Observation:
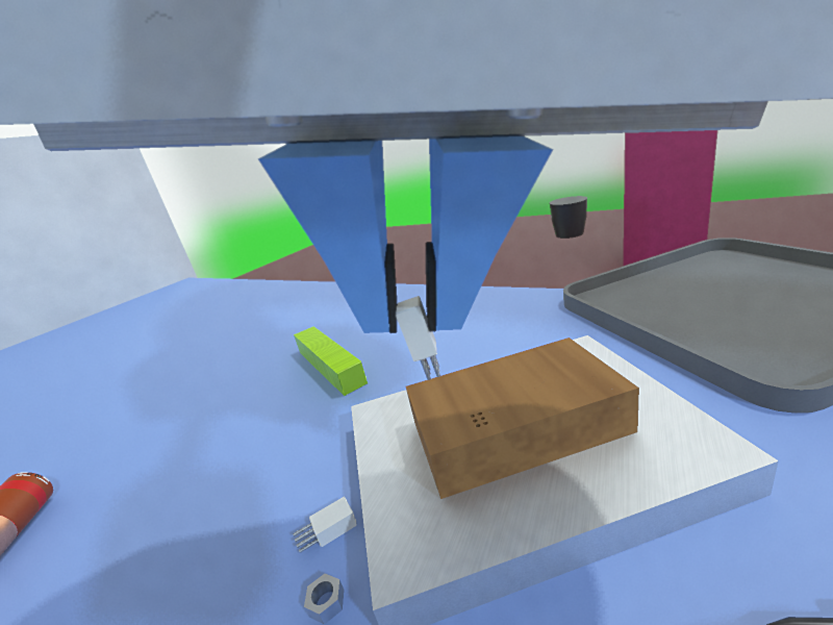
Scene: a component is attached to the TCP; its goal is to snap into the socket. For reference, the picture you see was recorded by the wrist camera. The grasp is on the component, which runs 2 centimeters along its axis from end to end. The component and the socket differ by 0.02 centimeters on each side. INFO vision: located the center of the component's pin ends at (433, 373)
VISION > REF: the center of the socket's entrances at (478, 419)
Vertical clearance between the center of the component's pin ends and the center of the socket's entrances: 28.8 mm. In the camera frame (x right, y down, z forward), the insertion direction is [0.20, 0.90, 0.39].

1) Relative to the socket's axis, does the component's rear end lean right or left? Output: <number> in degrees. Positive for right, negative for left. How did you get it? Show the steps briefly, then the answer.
Leading end at (433, 373)
10 mm back along its center line: (420, 339)
If it were straight, that would be at (426, 339)
The difference has a component of 5.6 px left
At about 3.98 px/mm, that's 5.6 / 3.98 = 1.4 mm
Its rear end leans asin(1.4 / 10) = 8° that way, so its leading end points right
Final answer: -8

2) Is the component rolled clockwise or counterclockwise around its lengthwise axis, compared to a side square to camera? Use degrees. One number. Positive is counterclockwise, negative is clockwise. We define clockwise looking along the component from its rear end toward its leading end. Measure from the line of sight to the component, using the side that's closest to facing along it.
-8

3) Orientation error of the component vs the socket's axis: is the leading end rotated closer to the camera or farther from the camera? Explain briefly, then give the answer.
If it were straight, the component would be seen about 58° from end-on
It's seen about 64° from end-on
Its rear end leans 64 - 58 = 6° farther from the camera, so its leading end points closer to the camera
Final answer: closer

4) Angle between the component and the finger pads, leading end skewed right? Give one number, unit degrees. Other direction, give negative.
+18

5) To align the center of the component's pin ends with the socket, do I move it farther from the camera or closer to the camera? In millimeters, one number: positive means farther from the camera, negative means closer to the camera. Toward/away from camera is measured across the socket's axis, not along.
+13.9

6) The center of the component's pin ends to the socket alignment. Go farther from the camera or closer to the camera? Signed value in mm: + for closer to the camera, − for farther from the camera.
-13.9

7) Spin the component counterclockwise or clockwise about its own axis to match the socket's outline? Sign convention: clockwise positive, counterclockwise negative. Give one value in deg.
-12
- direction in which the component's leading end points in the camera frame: [0.33, 0.89, 0.30]
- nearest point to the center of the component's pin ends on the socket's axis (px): (465, 340)
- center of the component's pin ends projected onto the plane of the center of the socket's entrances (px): (451, 456)
